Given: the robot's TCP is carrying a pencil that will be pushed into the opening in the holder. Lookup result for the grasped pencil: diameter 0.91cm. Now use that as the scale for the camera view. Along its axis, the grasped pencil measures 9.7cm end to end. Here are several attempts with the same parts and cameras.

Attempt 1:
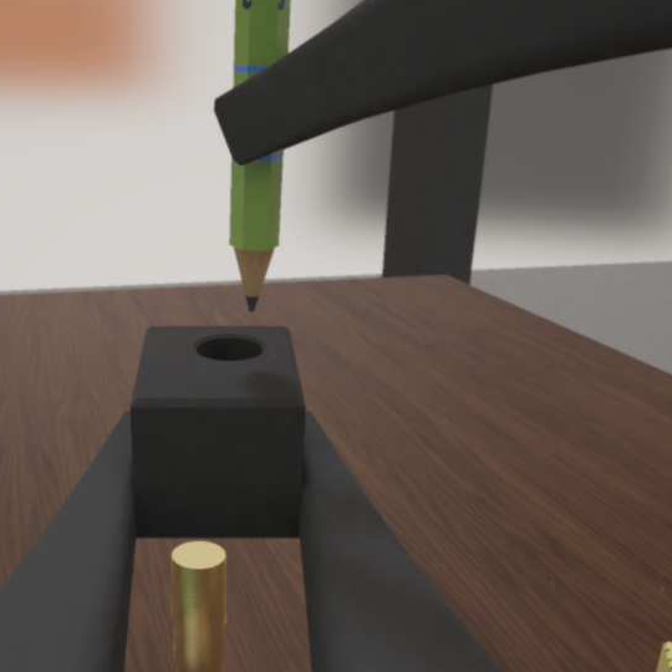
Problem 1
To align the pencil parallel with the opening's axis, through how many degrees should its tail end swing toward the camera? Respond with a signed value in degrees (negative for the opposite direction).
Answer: +2
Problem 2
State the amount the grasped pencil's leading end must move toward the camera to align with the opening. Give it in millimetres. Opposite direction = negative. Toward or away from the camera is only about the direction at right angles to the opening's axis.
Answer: -8
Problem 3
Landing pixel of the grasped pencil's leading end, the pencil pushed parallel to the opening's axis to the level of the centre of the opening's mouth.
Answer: x=250, y=362

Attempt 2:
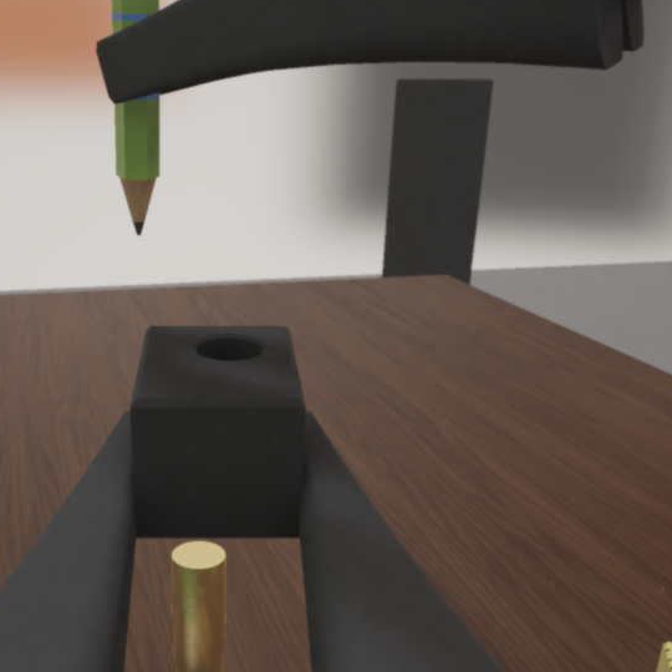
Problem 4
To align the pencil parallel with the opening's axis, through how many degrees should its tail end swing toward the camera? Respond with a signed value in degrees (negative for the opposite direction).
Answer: 0
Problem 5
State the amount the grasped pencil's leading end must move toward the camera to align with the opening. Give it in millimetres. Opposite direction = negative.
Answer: +21
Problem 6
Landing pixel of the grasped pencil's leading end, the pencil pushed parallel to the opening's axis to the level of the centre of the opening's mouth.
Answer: x=142, y=313

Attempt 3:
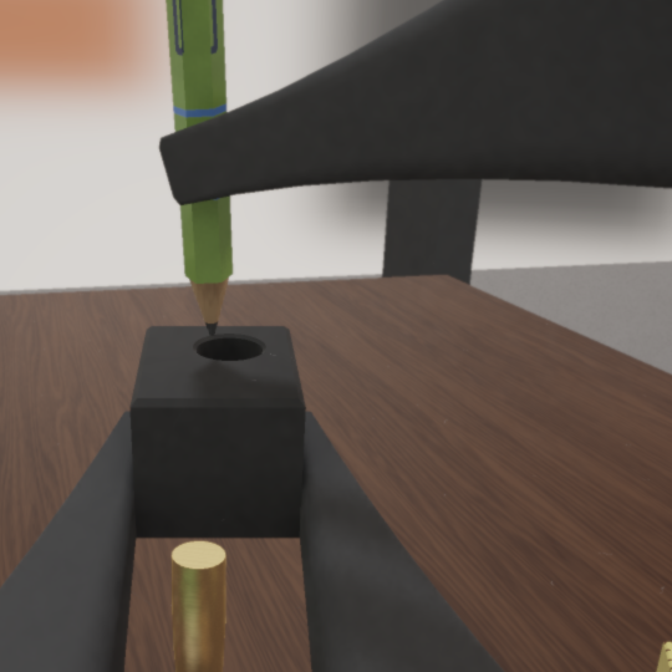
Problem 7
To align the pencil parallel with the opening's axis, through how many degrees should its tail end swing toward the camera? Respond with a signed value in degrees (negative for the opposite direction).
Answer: -5
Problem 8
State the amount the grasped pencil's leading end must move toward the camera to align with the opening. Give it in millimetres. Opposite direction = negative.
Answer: -5
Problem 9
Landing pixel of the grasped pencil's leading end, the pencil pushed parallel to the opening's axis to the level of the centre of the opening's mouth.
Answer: x=212, y=357

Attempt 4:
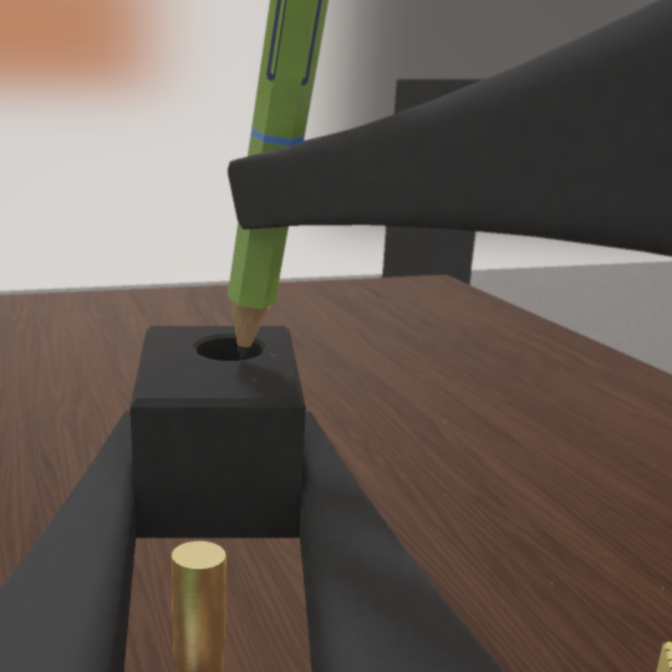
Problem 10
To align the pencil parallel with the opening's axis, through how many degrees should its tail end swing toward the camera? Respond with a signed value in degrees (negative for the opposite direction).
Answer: -4
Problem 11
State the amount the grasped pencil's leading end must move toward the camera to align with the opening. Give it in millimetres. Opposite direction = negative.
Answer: -8
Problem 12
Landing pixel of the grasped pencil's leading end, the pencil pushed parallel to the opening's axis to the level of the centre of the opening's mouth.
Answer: x=241, y=362

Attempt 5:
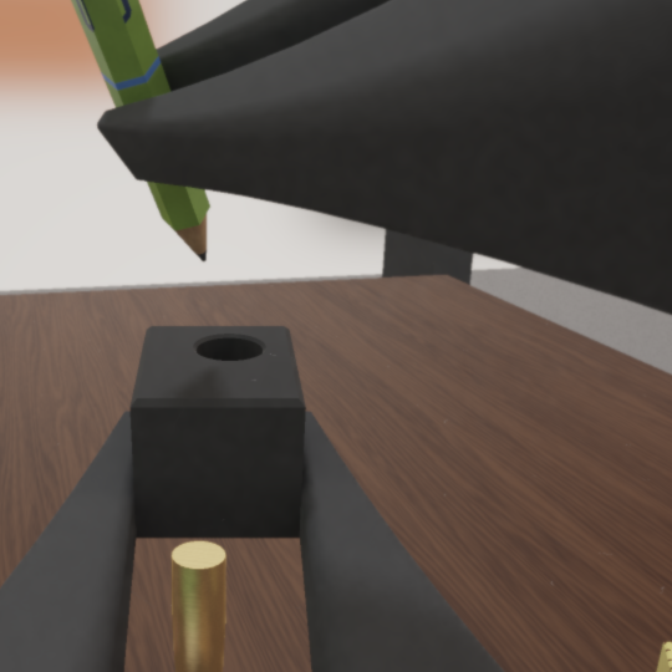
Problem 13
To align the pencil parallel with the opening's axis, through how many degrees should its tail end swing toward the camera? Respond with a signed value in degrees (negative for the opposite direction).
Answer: -30
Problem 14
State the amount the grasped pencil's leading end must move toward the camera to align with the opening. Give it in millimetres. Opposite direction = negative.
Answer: -3
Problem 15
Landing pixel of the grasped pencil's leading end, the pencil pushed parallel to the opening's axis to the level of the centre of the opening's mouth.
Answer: x=205, y=351

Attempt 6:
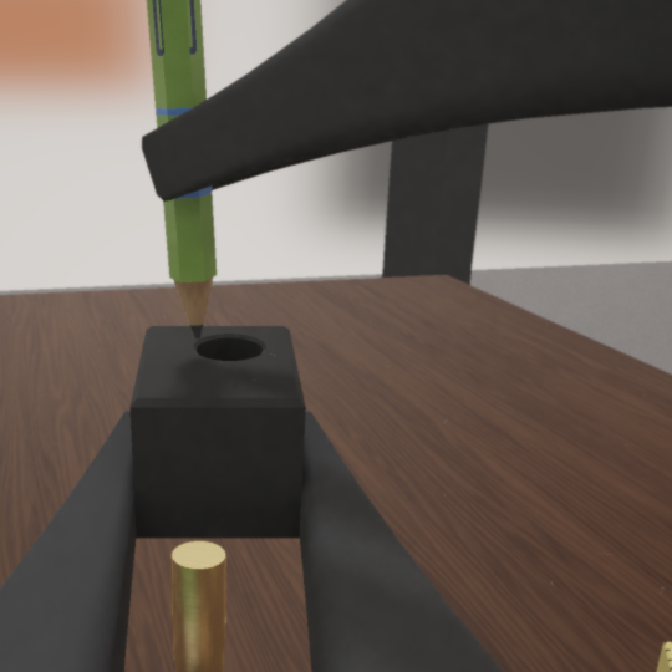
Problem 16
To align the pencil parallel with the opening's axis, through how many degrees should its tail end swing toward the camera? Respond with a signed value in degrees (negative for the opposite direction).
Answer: +2
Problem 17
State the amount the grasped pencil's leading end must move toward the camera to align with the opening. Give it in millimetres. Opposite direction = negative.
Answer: -4
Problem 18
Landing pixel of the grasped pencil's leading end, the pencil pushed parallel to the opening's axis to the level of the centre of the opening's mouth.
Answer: x=197, y=355

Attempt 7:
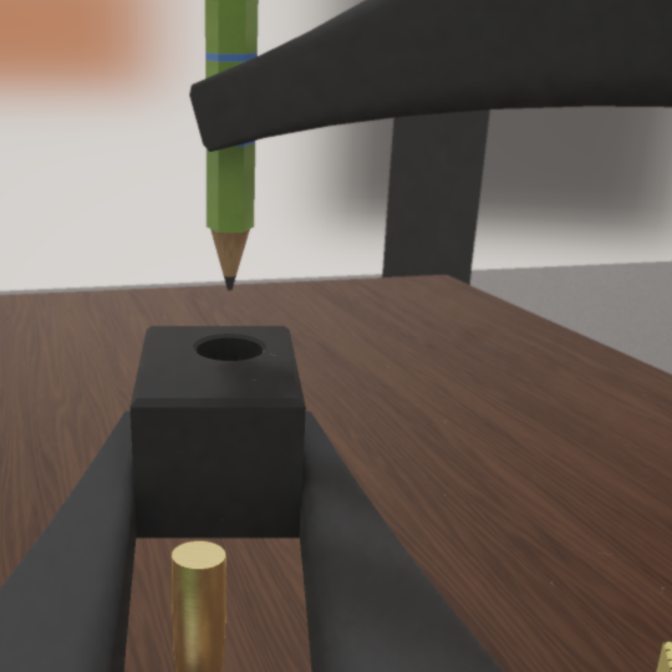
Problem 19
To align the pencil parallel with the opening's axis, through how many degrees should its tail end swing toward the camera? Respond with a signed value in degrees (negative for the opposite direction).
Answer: 0
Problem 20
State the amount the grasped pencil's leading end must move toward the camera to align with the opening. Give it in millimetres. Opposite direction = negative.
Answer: 0
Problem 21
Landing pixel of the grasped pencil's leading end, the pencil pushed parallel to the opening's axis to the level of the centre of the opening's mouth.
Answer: x=229, y=346
